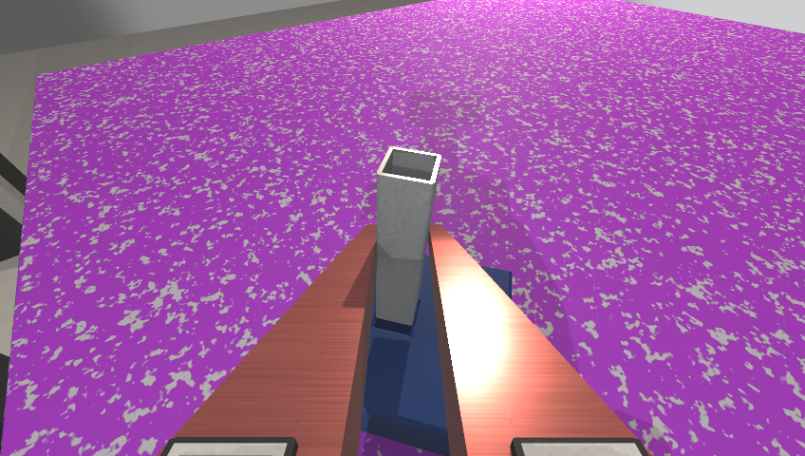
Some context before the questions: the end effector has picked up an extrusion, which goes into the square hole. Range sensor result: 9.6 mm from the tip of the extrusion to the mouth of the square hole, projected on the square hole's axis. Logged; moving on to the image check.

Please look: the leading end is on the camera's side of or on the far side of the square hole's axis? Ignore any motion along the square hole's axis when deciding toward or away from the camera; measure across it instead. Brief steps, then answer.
Leading end at (397, 305), square hole at (396, 313)
Gap along the axis ≈ 9.6 mm
Pushed straight in, it lands at (398, 317)
Its miss has a component of 3.4 px towards the camera
Scale that way ≈ 2.1 px/mm
Offset = 3.4 / 2.1 = 1.6 mm
Final answer: camera's side
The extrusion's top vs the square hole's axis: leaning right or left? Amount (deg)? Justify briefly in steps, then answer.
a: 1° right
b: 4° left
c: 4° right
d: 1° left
Leading end at (397, 305)
50 mm back along its center line: (406, 214)
If it were straight, that would be at (395, 220)
The difference has a component of 10.8 px right
At about 3.31 px/mm, that's 10.8 / 3.31 = 3.3 mm
Its top leans asin(3.3 / 50) = 4° that way, so its leading end points left
Final answer: c
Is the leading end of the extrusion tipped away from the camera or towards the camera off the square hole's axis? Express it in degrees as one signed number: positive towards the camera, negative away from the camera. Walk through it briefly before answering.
Leading end at (397, 305)
50 mm back along its center line: (406, 214)
If it were straight, that would be at (395, 220)
The difference has a component of 6.8 px away from the camera
At about 2.33 px/mm, that's 6.8 / 2.33 = 2.9 mm
Its top leans asin(2.9 / 50) = 3° that way, so its leading end points towards the camera
Final answer: 3
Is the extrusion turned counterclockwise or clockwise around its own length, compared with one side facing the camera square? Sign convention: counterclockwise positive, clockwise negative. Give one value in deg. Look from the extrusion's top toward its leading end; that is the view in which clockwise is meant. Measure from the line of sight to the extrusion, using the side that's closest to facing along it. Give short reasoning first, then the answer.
Across its leading end, its midline runs from (380, 301) to (415, 309)
Square to the camera, that would run from (379, 304) to (415, 307)
So it's rolled about 9° clockwise
Final answer: -9
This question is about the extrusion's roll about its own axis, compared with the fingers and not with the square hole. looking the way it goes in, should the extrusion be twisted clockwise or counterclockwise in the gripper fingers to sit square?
counterclockwise
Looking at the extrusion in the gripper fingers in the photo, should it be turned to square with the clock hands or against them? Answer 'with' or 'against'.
against
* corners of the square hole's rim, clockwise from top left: (384, 294), (417, 302), (409, 334), (374, 325)
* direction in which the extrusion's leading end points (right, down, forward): [-0.06, 0.73, 0.68]
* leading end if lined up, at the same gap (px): (395, 302)
